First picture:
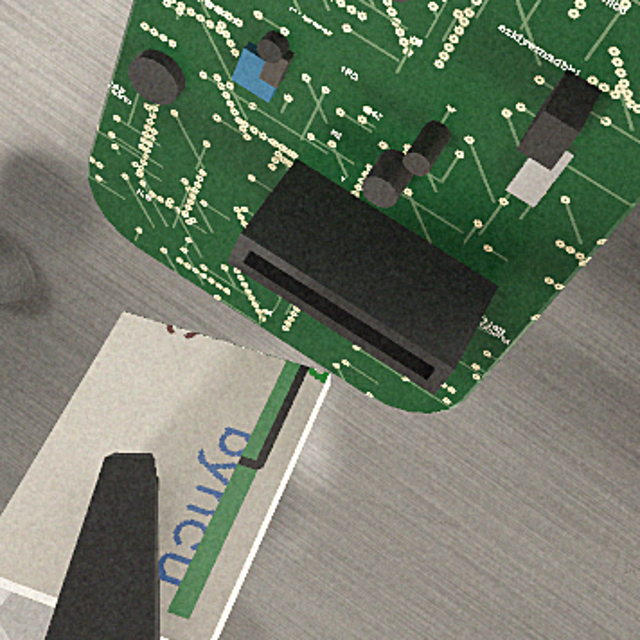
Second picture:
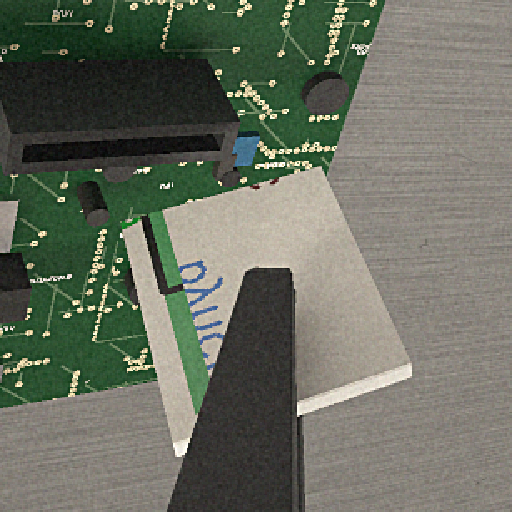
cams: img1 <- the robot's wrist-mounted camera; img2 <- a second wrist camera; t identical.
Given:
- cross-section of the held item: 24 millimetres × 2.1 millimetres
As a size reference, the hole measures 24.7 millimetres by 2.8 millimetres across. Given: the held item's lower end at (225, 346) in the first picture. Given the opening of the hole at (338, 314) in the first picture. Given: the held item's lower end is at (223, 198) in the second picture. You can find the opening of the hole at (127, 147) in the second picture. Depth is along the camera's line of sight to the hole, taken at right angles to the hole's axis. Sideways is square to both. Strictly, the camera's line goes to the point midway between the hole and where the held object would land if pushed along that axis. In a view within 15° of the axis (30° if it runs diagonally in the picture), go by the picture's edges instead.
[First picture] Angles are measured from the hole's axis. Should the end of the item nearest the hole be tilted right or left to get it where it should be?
right
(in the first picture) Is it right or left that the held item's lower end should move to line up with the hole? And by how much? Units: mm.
8.4 mm right
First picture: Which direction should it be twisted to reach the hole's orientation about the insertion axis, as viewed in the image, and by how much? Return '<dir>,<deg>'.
clockwise,20
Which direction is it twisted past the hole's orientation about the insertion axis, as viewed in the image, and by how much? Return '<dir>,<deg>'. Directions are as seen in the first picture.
counterclockwise,20
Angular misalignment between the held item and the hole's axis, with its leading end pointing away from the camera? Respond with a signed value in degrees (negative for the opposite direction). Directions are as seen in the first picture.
-2
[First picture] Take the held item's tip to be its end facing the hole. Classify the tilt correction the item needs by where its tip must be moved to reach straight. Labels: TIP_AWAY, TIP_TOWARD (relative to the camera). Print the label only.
TIP_AWAY
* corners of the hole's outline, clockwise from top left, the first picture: (249, 249), (436, 368), (426, 380), (242, 262)
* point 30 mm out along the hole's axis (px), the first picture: (205, 526)
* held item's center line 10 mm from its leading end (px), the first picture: (186, 421)
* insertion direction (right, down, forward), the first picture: [0.44, -0.62, 0.65]
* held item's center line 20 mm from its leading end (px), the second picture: (266, 321)
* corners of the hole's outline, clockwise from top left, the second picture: (24, 144), (225, 133), (221, 150), (21, 163)
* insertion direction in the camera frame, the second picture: [-0.45, -0.57, 0.69]
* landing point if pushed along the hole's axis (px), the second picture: (195, 139)
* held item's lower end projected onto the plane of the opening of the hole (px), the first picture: (273, 277)
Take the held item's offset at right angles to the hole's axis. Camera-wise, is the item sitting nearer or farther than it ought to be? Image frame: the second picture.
farther
